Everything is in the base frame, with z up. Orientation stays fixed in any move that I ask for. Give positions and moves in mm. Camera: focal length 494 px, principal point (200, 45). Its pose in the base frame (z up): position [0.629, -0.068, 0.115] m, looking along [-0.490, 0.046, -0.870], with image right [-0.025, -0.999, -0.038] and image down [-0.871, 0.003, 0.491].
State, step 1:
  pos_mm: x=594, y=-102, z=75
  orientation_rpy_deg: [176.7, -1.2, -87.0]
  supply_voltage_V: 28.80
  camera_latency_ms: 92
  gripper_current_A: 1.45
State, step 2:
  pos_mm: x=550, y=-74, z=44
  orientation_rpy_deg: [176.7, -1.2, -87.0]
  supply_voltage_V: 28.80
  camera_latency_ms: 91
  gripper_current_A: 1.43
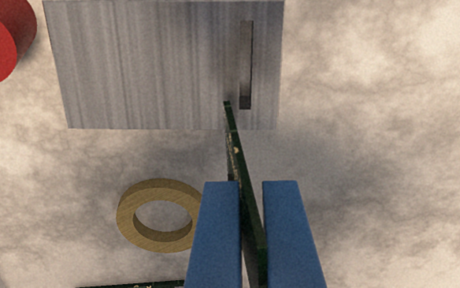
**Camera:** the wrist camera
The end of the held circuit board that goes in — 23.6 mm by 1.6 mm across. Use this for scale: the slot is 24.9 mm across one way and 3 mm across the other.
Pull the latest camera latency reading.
91 ms
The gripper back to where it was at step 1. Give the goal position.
x=594, y=-102, z=75
